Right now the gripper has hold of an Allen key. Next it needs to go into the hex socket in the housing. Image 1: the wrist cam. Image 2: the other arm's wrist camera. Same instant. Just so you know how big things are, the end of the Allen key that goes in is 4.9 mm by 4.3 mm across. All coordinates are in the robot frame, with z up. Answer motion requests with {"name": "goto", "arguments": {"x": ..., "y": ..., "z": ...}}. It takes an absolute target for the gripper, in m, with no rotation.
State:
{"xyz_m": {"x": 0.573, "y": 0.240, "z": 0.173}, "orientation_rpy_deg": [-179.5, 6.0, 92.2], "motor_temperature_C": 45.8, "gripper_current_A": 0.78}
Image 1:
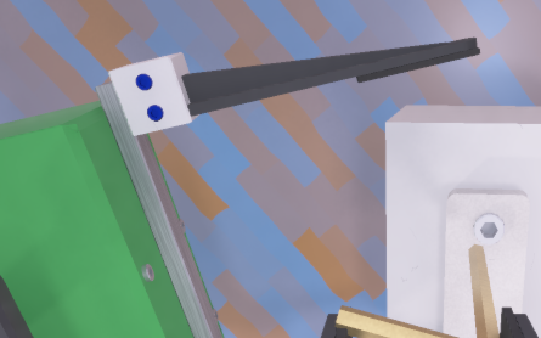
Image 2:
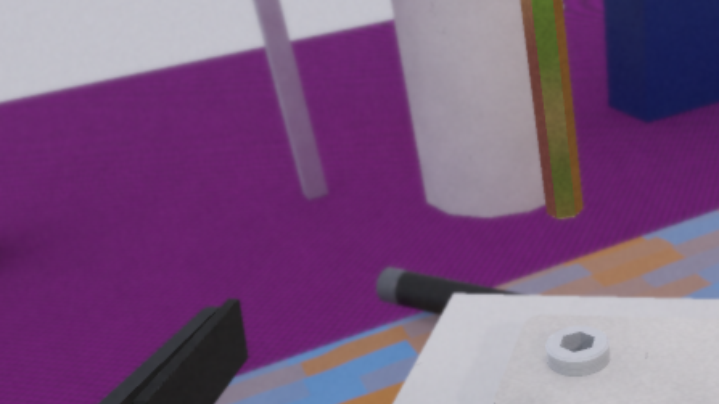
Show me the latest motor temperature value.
45.8 C

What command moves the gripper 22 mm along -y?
{"name": "goto", "arguments": {"x": 0.573, "y": 0.218, "z": 0.173}}
